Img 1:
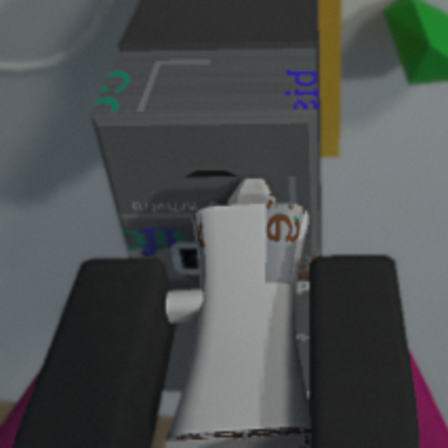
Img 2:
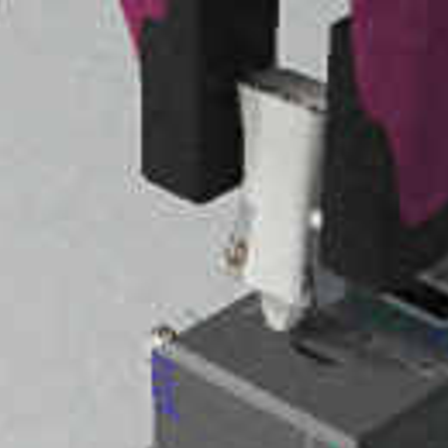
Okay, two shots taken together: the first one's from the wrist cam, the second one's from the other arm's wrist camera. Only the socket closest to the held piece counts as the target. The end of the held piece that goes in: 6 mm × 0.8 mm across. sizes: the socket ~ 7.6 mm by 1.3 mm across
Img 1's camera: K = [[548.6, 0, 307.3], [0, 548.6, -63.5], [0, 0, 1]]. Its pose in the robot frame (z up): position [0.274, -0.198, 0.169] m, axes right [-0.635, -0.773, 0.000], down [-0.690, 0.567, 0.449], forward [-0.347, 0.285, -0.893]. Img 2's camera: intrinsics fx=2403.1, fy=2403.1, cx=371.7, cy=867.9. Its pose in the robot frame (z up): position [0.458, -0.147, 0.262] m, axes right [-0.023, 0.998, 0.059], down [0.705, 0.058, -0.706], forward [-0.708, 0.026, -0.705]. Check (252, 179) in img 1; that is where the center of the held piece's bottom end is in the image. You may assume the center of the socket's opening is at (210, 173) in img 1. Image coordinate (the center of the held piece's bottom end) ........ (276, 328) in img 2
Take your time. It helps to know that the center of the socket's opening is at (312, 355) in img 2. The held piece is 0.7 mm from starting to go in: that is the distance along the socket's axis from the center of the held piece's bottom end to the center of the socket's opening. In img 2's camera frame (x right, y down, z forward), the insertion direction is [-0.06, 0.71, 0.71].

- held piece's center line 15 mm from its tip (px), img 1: (247, 308)
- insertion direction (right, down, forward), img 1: [0.00, -0.45, 0.89]
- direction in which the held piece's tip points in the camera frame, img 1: [-0.05, -0.58, 0.81]
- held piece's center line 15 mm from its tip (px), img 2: (290, 194)
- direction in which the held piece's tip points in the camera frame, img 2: [-0.12, 0.80, 0.59]
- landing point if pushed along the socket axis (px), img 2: (276, 334)
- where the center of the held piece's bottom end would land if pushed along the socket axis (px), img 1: (253, 175)
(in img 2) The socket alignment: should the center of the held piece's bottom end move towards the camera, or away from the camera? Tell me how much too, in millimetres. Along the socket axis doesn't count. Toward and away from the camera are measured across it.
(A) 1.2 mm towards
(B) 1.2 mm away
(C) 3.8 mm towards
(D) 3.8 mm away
C
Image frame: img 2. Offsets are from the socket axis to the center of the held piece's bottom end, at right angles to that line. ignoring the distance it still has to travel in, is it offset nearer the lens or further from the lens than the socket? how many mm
further from the lens, 3.8 mm
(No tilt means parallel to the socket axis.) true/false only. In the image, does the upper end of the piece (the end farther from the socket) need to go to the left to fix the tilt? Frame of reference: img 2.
true
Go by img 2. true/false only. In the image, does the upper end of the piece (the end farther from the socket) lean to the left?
false
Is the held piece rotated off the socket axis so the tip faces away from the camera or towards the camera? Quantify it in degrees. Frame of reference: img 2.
8° towards
